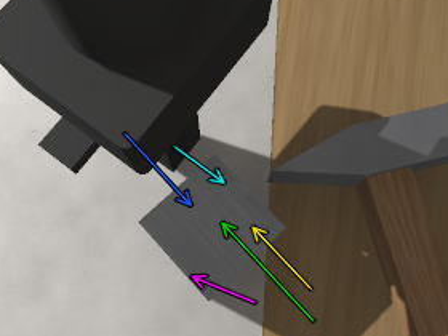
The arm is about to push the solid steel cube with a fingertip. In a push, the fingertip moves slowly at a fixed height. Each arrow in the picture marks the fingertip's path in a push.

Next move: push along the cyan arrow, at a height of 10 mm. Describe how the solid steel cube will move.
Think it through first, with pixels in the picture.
The push goes from [174, 146] to [223, 182].
In the picture, it goes mostly right.
The center of mass is at [212, 230].
The push's line passes above the center of mass.
Pushing right, above the center of mass, turns it clockwise.
Answer: It slides, and turns clockwise by about 20° (seen from above).
